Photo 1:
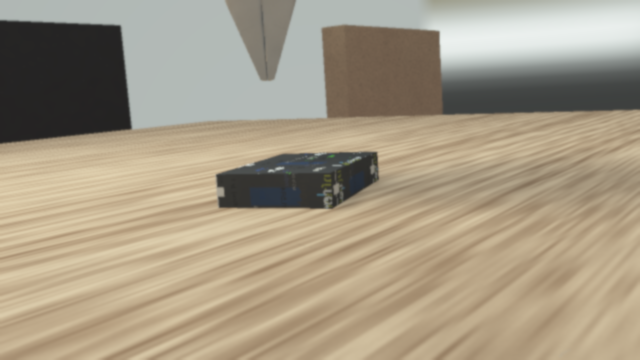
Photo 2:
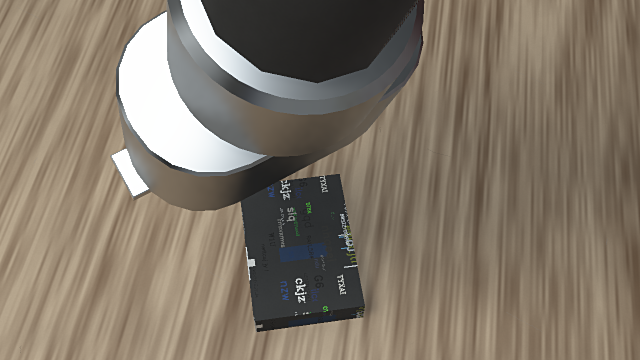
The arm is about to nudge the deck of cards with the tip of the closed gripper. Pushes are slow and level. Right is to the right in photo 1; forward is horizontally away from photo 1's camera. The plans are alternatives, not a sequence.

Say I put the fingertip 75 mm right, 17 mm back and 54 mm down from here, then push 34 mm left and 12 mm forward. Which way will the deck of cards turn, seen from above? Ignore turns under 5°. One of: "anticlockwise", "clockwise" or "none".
anticlockwise

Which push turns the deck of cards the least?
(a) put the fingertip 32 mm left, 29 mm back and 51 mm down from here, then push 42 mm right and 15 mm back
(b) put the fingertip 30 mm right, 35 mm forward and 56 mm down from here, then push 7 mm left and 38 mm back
(b)

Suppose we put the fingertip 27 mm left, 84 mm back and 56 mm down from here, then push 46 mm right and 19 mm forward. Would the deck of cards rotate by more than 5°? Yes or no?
Yes
